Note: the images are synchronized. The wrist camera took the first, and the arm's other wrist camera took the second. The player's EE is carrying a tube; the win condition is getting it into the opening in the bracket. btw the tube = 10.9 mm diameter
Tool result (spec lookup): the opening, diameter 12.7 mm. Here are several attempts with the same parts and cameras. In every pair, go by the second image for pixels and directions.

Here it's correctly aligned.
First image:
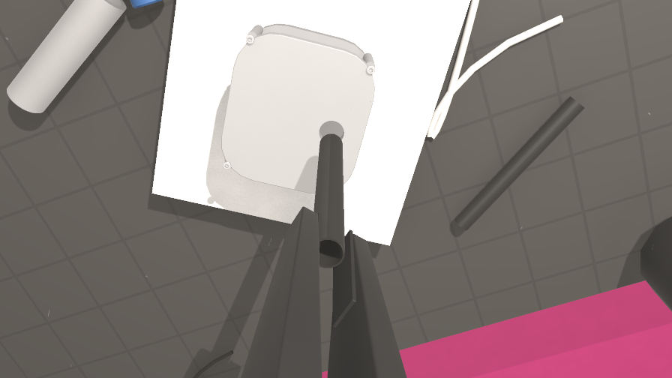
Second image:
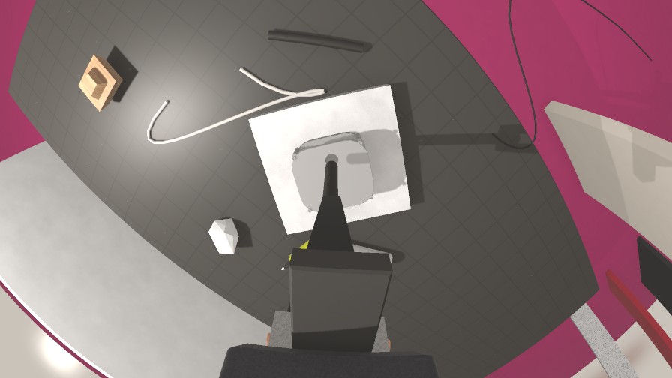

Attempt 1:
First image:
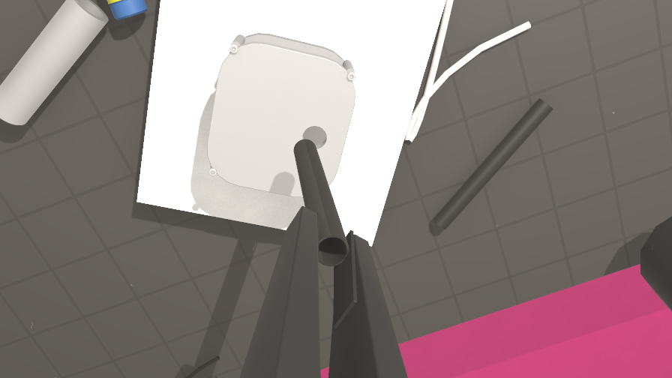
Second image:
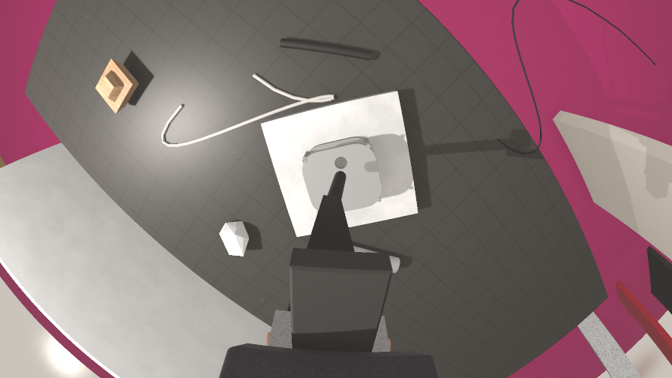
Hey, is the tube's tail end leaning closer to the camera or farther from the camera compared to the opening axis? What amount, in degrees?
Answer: closer, 3°

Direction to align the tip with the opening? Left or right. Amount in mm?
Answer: left, 0.4 mm

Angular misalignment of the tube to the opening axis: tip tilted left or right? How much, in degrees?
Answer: right, 3°

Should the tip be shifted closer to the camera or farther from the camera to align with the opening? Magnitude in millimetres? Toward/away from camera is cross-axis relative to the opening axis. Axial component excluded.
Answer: closer, 5.5 mm

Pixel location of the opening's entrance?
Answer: (340, 162)

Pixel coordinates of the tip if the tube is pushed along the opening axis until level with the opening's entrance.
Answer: (340, 168)

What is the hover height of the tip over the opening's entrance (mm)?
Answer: 26.5 mm

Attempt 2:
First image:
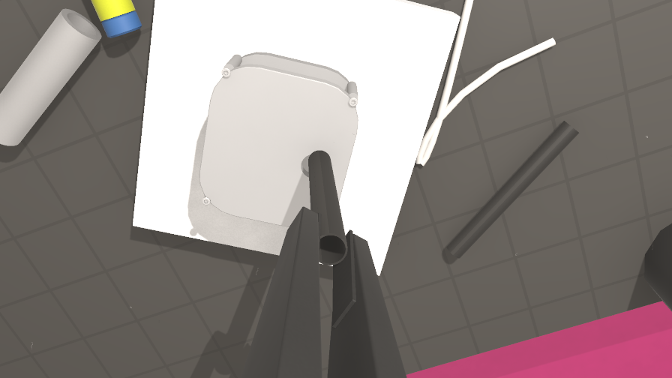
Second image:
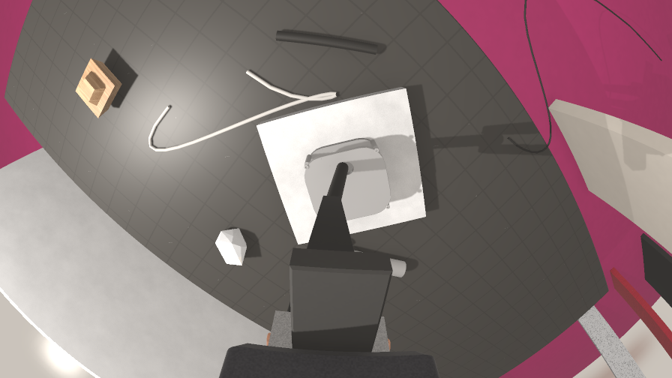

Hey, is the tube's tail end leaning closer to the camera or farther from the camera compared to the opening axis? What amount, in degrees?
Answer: closer, 1°

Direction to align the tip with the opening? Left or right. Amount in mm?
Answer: right, 3.8 mm

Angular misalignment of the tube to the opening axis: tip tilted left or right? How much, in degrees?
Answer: right, 6°

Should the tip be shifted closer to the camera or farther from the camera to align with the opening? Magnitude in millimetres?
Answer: farther, 1.3 mm

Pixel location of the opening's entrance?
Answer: (346, 168)

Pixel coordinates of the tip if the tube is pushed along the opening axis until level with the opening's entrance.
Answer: (342, 167)

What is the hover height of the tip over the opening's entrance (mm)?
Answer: 0.8 mm

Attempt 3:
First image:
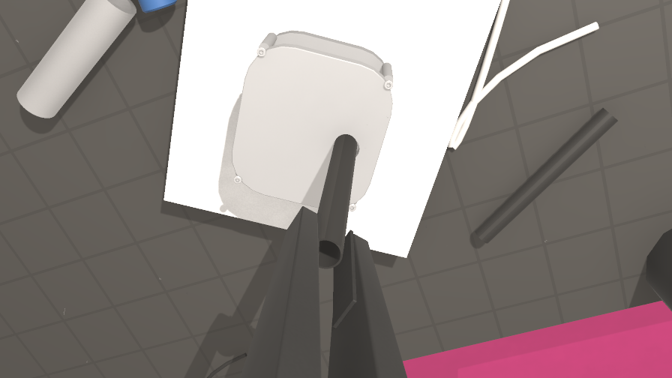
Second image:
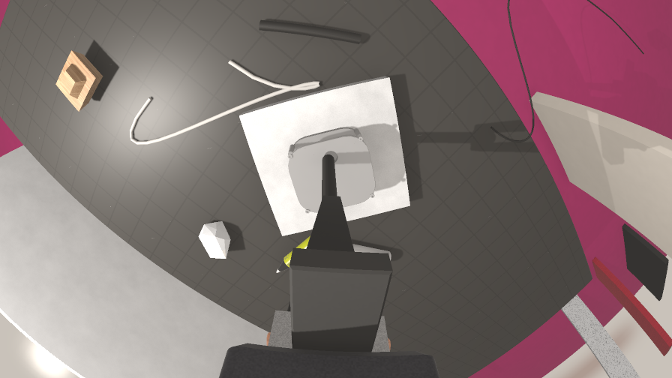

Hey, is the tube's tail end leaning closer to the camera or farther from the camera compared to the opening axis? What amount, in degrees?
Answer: farther, 2°

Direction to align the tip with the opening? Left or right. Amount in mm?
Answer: right, 2.6 mm

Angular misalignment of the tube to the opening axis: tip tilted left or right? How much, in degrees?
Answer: right, 2°

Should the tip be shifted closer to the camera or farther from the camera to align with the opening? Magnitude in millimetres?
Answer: closer, 1.2 mm

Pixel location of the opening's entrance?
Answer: (330, 157)

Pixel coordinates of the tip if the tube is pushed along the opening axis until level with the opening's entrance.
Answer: (328, 159)

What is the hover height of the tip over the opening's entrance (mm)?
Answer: 2.4 mm

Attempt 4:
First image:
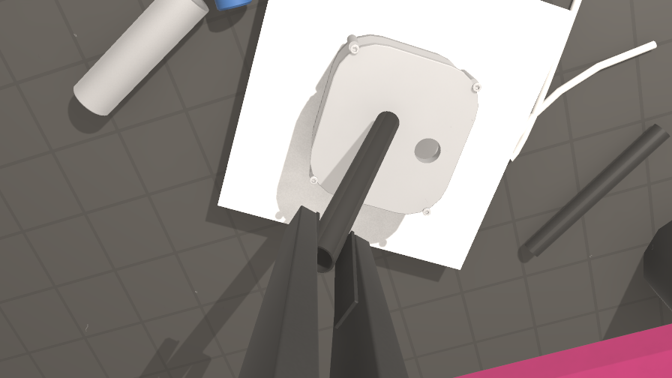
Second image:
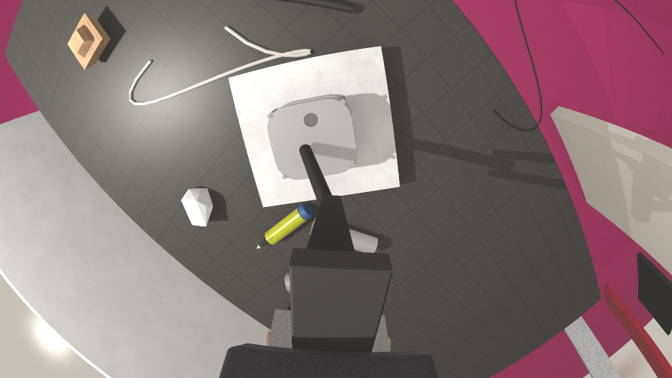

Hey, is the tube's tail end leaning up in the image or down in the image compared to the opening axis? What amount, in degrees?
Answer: down, 11°

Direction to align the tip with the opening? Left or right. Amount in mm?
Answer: right, 5.0 mm

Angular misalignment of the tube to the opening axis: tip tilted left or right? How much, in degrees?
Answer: left, 17°

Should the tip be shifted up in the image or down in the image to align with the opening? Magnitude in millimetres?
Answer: up, 25.5 mm

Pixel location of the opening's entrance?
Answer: (310, 119)

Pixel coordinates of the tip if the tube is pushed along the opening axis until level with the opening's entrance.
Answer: (306, 147)

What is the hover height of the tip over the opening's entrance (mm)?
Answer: 6.3 mm
